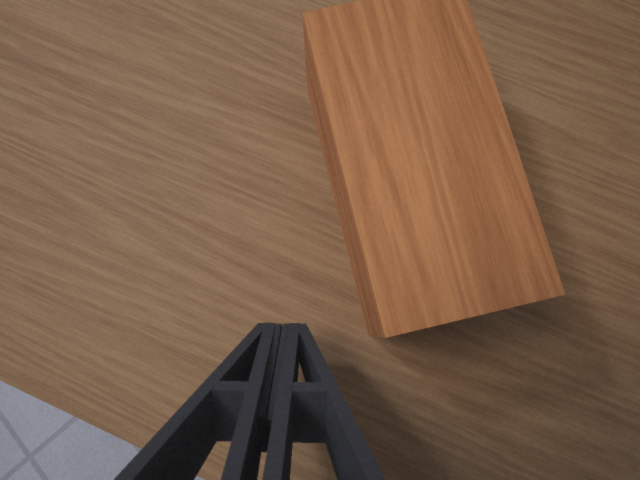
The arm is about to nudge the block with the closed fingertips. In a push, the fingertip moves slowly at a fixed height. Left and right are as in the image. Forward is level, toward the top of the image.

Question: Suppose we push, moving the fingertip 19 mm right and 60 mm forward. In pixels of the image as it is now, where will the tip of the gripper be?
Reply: (355, 110)

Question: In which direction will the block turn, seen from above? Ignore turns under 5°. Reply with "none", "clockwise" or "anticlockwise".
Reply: clockwise
